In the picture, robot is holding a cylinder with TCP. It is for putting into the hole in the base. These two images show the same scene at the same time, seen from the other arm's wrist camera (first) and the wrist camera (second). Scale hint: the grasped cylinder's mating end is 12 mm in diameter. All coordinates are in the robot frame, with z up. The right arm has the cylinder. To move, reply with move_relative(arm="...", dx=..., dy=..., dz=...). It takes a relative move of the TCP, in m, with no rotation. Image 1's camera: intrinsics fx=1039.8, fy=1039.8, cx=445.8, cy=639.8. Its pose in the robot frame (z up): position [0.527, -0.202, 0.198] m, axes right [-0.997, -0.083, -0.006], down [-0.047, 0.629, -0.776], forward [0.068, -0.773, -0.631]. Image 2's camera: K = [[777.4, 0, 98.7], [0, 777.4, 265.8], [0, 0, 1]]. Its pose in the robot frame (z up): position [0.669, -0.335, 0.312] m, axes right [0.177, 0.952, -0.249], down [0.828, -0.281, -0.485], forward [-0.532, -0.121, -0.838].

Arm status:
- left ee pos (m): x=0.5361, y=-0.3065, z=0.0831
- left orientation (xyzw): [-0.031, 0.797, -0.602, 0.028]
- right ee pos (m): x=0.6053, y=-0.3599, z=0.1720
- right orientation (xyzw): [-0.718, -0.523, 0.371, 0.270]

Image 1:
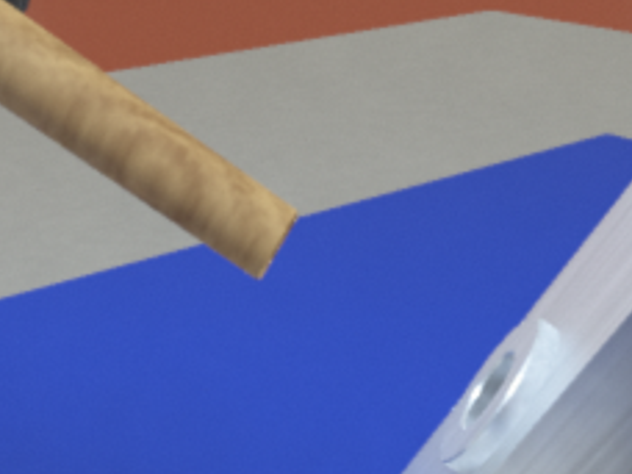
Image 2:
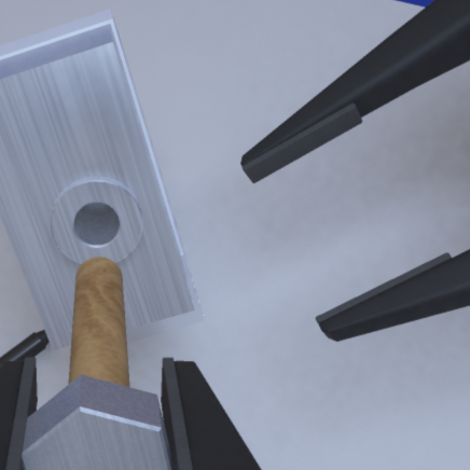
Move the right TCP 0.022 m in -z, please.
move_relative(arm="right", dx=0.0000, dy=0.0000, dz=-0.0220)
